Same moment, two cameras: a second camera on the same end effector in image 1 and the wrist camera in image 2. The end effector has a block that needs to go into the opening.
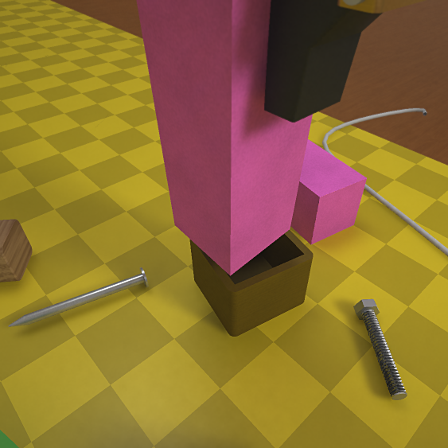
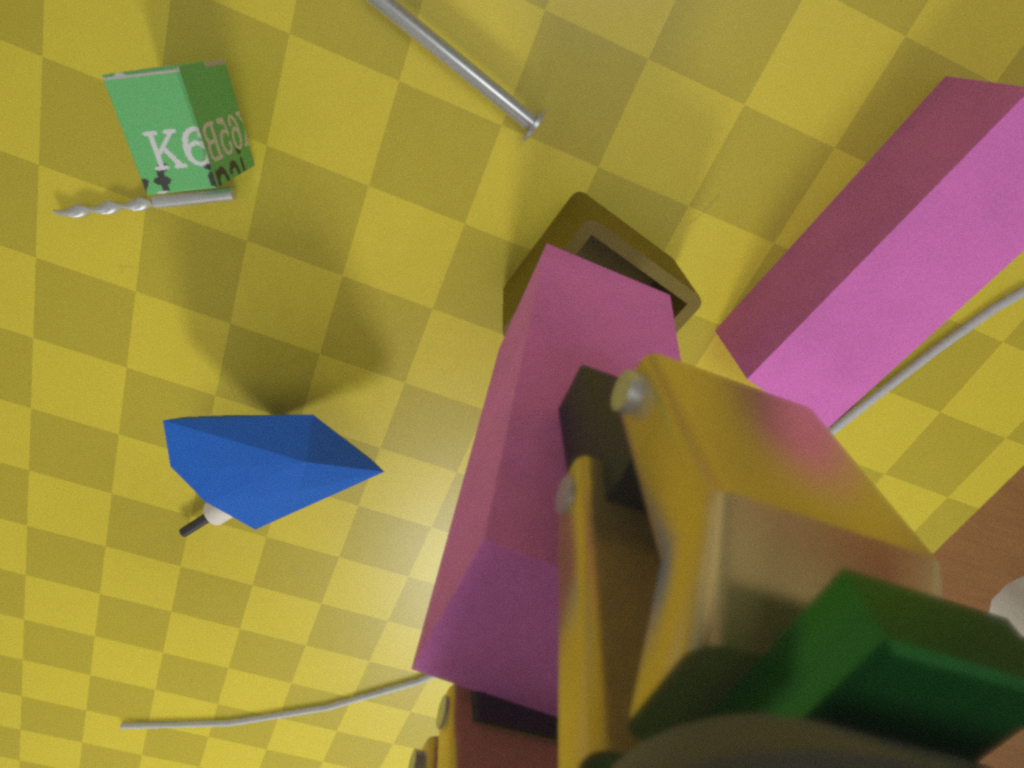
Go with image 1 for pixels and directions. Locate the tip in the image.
[232, 227]
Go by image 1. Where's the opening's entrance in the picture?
[249, 243]
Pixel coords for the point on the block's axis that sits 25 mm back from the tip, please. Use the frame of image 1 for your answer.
[233, 180]
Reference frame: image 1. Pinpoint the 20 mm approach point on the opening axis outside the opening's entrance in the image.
[251, 206]
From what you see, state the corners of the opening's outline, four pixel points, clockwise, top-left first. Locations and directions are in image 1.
[197, 233], [261, 210], [304, 254], [234, 284]
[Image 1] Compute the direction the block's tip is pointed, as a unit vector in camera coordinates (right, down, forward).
[-0.04, 0.62, 0.78]
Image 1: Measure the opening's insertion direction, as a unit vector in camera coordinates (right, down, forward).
[-0.02, 0.74, 0.68]
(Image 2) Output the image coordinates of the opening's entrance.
[600, 317]
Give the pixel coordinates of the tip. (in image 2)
[580, 323]
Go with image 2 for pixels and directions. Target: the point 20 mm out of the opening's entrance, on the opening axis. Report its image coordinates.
[611, 351]
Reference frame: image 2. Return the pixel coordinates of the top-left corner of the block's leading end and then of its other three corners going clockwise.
[546, 243], [669, 294], [609, 392], [499, 348]
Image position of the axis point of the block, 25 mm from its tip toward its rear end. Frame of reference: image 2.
[575, 379]
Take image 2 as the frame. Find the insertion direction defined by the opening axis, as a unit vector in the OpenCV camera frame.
[0.00, -0.50, 0.86]
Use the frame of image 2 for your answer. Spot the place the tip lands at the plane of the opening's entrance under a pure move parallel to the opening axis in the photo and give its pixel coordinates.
[575, 302]
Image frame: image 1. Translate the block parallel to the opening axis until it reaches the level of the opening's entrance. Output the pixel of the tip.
[232, 251]
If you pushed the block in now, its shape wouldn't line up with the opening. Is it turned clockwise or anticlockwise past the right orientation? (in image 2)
It's turned anticlockwise past it.
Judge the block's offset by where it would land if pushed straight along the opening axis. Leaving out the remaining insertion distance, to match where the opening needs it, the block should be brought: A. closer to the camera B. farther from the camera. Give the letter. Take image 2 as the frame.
B
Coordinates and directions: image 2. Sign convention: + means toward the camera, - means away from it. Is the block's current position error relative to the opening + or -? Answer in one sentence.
The error is +.
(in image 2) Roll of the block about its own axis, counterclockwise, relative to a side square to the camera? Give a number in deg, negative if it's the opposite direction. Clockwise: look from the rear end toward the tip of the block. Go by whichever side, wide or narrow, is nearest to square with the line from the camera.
-21
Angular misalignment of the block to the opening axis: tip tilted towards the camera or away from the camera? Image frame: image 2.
towards
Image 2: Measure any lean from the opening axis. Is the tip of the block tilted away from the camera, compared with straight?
No
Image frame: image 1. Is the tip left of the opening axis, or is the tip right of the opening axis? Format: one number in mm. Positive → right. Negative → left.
-7.1
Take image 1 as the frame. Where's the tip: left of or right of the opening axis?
left
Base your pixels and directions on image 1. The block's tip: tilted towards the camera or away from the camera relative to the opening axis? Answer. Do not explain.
away
